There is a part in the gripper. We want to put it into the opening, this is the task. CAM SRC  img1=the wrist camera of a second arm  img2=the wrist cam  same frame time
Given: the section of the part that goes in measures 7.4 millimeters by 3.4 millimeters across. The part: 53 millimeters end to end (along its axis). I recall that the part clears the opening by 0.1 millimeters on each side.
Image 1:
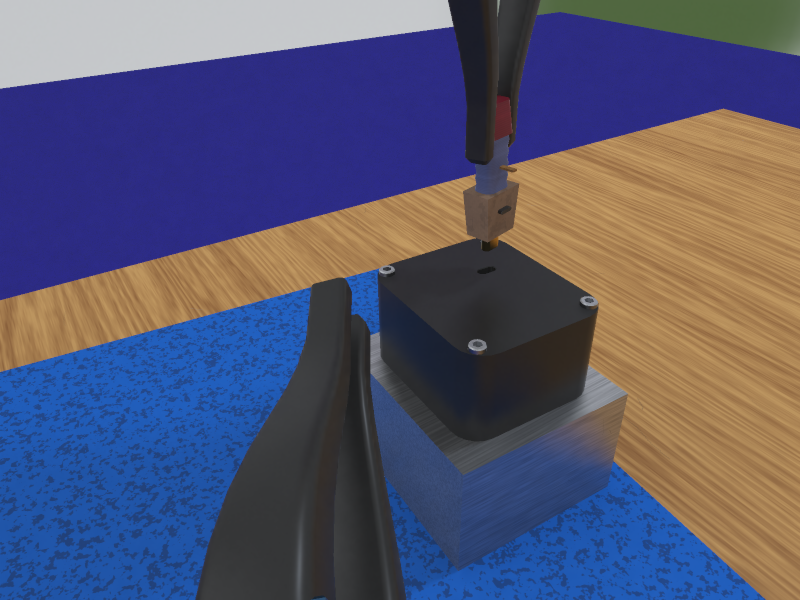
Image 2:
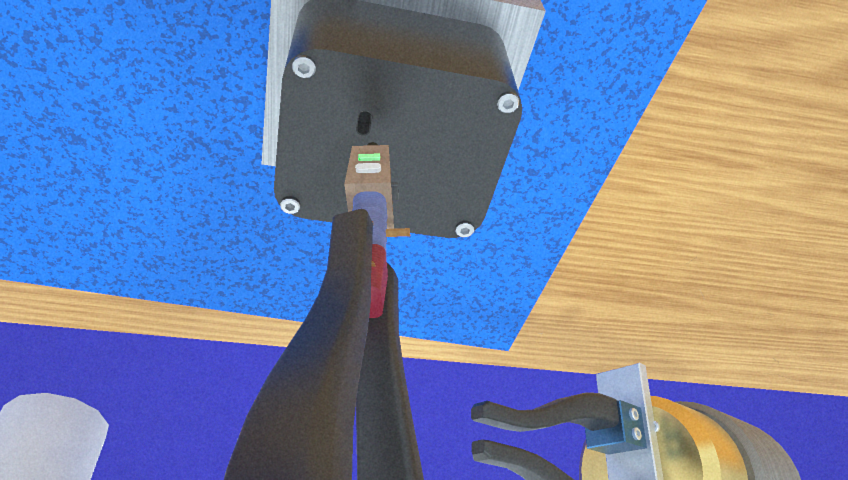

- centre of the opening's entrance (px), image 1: (486, 269)
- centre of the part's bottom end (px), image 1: (489, 247)
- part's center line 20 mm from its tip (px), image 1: (491, 196)
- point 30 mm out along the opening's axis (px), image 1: (491, 195)
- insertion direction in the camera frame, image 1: [0.02, 0.84, 0.54]
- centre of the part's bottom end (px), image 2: (373, 152)
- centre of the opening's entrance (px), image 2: (364, 123)
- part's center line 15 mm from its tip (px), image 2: (371, 187)
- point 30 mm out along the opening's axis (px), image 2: (361, 188)
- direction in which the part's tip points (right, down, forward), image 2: [-0.02, -0.70, 0.71]
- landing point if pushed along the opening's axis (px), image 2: (373, 130)
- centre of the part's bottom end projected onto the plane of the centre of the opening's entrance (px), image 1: (488, 274)

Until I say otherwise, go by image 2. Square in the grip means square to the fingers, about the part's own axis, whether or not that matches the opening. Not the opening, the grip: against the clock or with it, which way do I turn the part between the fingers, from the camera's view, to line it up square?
against

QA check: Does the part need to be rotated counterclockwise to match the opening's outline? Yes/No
No

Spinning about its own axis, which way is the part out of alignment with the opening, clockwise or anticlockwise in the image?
It's out anticlockwise.

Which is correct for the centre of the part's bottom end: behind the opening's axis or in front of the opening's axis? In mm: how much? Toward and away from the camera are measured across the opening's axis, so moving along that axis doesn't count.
behind, 2.0 mm

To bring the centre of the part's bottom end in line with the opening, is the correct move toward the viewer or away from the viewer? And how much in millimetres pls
toward, 2.0 mm

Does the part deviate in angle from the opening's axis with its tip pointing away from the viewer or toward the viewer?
toward

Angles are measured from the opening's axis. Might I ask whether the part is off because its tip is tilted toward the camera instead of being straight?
Yes
